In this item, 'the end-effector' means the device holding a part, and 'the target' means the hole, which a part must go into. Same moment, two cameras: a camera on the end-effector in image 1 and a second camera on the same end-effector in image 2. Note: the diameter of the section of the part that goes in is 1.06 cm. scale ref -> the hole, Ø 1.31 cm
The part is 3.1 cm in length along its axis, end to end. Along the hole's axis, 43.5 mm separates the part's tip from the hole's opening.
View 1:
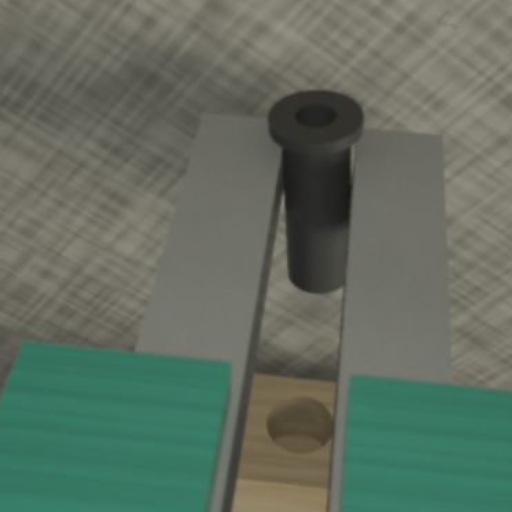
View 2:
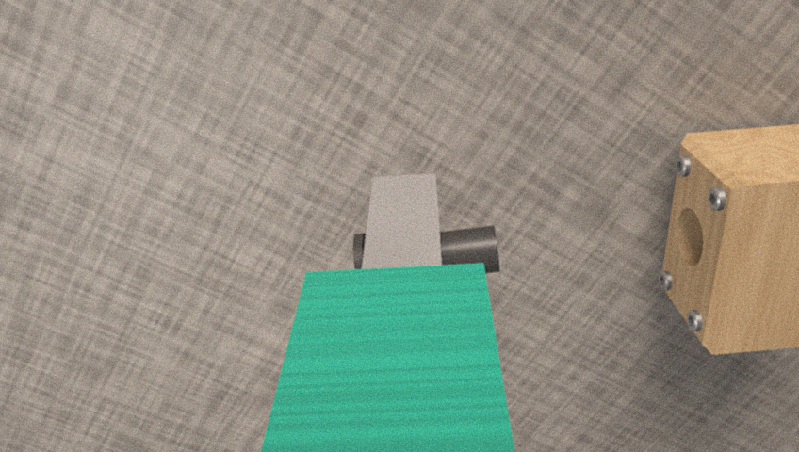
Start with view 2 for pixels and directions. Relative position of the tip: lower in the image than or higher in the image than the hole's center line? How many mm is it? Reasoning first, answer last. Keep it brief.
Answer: Tip at (496, 248), hole at (689, 236)
Gap along the axis ≈ 43.5 mm
Pushed straight in, it lands at (689, 232)
Its miss has a component of 4.2 px toward the top of the picture
Scale that way ≈ 4.45 px/mm
Offset = 4.2 / 4.45 = 0.9 mm
So: Higher, 0.9 mm
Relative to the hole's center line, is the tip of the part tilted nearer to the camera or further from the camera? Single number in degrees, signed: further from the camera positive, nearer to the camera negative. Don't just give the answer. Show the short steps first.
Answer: If it were straight, the part would be seen about 81° from end-on
It's seen about 88° from end-on
Its rear end leans 88 - 81 = 7° further from the camera, so its tip points nearer to the camera
So: -7
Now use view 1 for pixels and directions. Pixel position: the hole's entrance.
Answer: (300, 424)
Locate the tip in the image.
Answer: (319, 271)
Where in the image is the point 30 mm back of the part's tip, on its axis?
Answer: (316, 122)
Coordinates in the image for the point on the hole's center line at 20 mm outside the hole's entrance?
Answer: (306, 360)
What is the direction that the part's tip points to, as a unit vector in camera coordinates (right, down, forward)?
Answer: [0.03, 0.80, 0.60]
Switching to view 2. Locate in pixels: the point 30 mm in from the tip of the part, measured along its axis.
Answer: (364, 264)
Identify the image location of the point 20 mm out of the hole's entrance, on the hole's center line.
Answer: (601, 244)
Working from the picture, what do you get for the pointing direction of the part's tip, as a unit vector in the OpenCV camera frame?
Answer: [0.99, -0.12, -0.09]
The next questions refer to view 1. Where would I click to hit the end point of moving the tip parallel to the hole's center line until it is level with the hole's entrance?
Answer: (304, 422)
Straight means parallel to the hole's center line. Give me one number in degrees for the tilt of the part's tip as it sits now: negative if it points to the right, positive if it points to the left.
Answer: -5°
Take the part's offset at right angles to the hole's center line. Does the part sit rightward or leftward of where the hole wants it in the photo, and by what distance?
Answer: Rightward, 0.8 mm
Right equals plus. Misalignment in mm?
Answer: 0.8 mm
